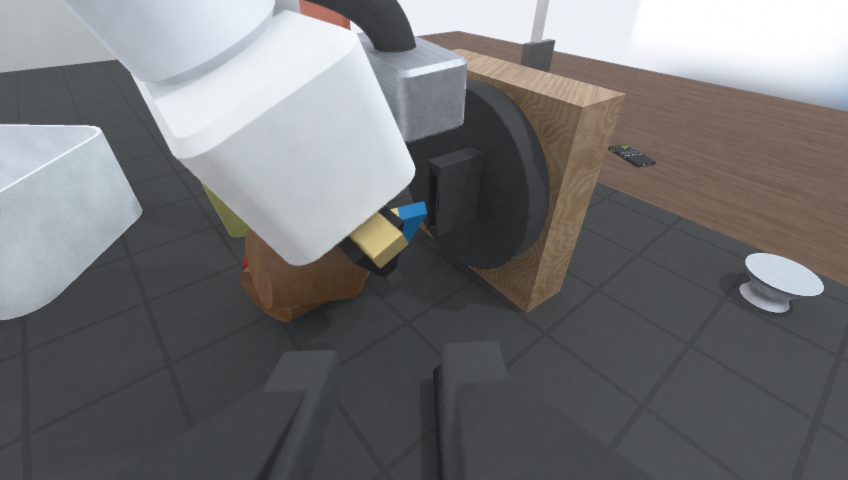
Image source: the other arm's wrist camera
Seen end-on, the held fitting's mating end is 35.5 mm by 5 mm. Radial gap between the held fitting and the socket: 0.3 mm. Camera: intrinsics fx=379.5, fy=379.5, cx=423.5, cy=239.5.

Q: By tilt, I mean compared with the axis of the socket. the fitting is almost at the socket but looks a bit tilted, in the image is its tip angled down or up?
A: its tip is angled down.

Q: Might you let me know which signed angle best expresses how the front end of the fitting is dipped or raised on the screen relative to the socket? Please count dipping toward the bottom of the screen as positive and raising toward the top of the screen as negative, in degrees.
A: +5°

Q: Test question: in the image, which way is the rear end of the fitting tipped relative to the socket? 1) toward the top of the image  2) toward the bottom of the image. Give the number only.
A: 1

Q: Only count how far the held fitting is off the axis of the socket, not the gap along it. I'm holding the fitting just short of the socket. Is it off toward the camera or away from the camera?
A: It's off away from the camera.

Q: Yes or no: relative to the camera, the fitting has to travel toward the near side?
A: Yes

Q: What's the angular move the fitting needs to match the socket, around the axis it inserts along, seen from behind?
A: 25 degrees counterclockwise

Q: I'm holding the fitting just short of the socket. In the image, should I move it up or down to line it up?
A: up

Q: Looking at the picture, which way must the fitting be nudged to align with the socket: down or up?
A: Up

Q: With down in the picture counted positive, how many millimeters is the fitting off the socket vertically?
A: 8.5 mm

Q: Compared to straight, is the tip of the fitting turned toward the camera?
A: No

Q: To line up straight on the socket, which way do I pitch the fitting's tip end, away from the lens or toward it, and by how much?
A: Toward the lens, 5°
